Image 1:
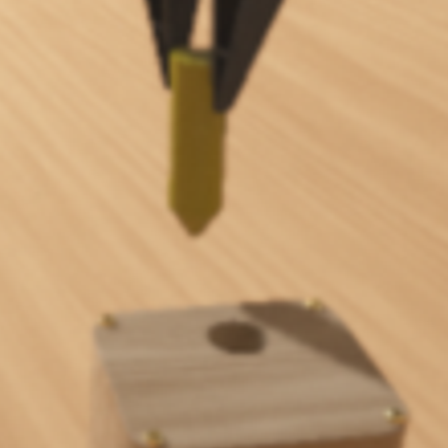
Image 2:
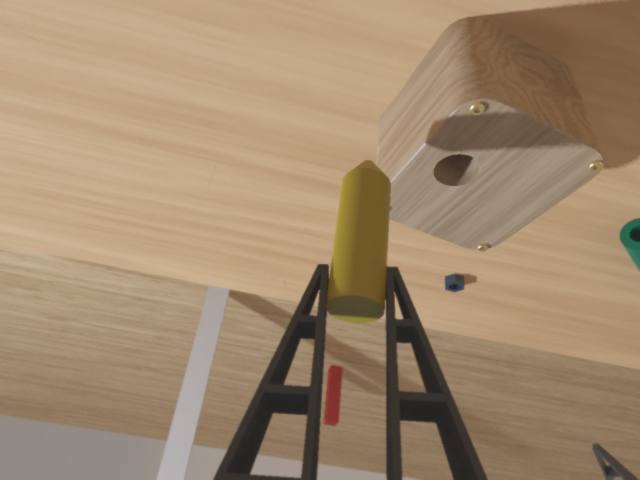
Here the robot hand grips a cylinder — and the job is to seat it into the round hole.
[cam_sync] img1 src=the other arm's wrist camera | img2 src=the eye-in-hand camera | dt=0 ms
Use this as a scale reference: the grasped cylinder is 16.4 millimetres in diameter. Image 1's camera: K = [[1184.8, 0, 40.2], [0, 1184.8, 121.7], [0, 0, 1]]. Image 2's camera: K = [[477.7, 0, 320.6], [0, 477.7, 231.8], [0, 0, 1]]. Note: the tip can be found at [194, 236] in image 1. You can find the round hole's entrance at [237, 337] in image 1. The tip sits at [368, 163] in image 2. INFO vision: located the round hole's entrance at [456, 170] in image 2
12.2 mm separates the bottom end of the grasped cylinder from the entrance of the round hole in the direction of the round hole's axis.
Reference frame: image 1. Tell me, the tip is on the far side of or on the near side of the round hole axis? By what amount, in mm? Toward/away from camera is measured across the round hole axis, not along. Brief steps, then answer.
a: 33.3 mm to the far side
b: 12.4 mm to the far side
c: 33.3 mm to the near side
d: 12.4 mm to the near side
Image 1: tip at [194, 236], round hole at [237, 337]
Image 2: tip at [368, 163], round hole at [456, 170]
Let g be the gap along the axis, d the offset away from image 1's camera, and s the offset to the right in image 1
s ≈ -14.3 mm
In image 1 it looks 27.9 mm out along the axis: 0.85 g + 0.53 d + 0.01 s = 27.9
In image 2 it looks -6.3 mm out along the axis: 0.72 g - 0.6 d - 0.34 s = -6.3
Solving: g = 12.2 mm, d = 33.3 mm
Answer: a
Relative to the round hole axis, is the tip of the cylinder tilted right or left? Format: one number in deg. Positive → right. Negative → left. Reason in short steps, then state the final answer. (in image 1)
Tip at [194, 236]
50 mm back along its center line: [200, 76]
If it were straight, that would be at [205, 77]
The difference has a component of 5.3 px left
At about 3.61 px/mm, that's 5.3 / 3.61 = 1.5 mm
Its rear end leans asin(1.5 / 50) = 2° that way, so its tip points right
Answer: 2
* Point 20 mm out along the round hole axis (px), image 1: [243, 273]
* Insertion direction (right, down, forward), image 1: [-0.01, 0.92, 0.38]
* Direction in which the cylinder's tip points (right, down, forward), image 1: [0.02, 0.93, 0.37]
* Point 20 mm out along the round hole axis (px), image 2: [460, 211]
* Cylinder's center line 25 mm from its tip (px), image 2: [363, 220]
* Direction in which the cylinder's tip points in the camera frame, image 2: [0.12, -0.81, 0.58]
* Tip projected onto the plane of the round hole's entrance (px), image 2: [369, 139]
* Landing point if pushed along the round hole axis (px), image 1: [191, 272]
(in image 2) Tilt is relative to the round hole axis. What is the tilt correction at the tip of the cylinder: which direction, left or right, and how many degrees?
Left, 2°
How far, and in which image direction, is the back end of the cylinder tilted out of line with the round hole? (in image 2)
2° to the left
